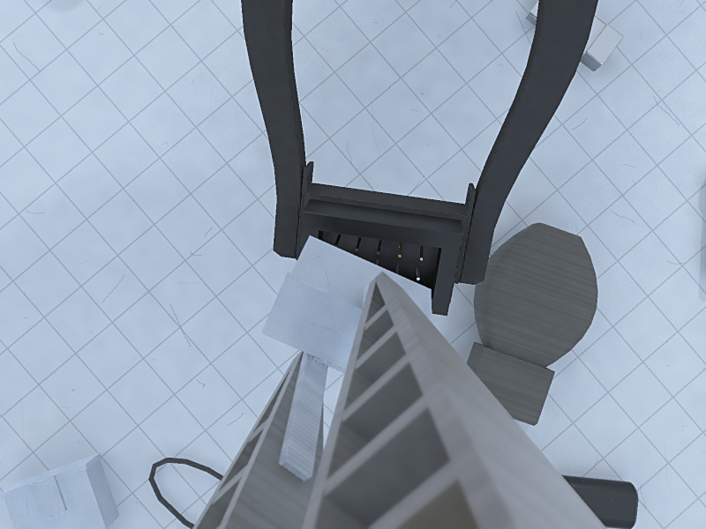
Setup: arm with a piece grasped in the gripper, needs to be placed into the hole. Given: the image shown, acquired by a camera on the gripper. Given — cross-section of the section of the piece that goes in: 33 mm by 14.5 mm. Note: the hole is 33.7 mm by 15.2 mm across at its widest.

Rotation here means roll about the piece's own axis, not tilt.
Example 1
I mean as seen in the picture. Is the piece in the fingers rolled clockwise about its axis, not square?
No
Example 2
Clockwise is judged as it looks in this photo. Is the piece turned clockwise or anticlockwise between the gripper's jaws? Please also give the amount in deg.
Anticlockwise, 18°
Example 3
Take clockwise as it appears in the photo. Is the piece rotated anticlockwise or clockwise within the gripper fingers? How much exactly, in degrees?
Anticlockwise, 18°
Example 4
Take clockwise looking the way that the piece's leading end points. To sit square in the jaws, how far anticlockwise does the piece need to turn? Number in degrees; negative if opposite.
-18
